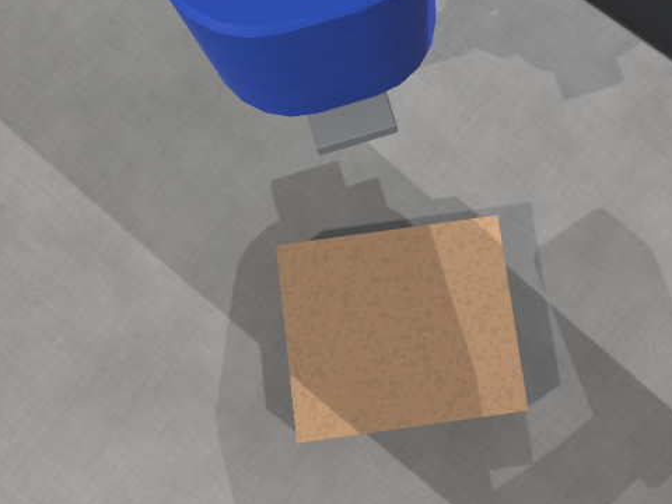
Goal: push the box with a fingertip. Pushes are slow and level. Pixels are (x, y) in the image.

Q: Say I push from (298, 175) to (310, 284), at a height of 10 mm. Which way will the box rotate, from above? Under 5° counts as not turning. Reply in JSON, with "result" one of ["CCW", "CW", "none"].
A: {"result": "CCW"}
